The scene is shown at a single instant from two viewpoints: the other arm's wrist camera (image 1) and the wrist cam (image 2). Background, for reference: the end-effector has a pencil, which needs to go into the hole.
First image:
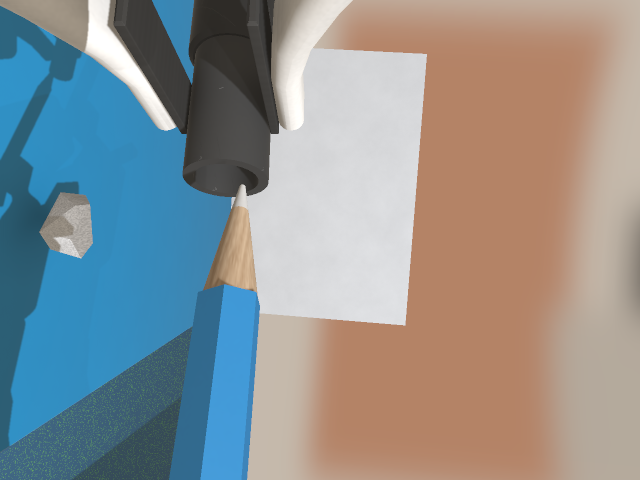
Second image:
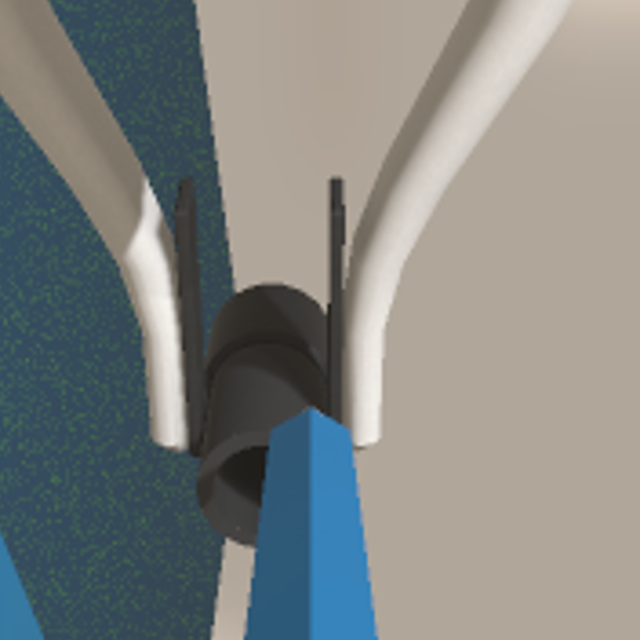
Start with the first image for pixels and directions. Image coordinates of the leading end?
x=242, y=186
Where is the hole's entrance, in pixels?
x=226, y=179
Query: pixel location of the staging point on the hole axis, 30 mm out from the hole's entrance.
x=215, y=327
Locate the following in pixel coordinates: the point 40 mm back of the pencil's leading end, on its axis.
x=213, y=445
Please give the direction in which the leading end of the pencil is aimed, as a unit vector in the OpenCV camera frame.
[0.00, -0.84, 0.54]
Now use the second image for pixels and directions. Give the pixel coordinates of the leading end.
x=310, y=411
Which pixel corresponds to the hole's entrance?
x=262, y=491
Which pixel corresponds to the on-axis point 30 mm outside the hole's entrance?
x=254, y=621
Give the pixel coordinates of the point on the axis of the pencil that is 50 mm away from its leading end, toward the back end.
x=310, y=538
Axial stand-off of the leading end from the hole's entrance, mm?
9 mm
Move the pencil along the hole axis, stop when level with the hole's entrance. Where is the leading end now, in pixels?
x=310, y=379
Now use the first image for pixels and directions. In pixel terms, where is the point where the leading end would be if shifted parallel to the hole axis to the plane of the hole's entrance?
x=245, y=138
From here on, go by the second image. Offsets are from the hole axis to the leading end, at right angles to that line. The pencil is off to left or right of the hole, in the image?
Right
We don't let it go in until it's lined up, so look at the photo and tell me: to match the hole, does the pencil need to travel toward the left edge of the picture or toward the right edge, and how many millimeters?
Toward the left edge, 6 mm
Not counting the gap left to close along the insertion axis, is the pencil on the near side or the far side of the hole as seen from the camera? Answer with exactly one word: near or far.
near
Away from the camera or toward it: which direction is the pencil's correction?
Away from the camera.
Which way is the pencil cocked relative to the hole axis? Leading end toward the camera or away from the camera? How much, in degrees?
Away, 13°
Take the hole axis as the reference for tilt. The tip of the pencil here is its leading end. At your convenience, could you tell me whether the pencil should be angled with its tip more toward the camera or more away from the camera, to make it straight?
Toward
